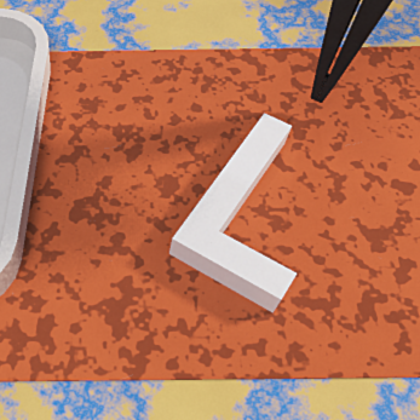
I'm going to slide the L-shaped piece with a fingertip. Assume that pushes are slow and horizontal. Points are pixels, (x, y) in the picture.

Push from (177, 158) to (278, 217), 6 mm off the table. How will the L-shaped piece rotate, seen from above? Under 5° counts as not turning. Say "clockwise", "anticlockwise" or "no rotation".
clockwise
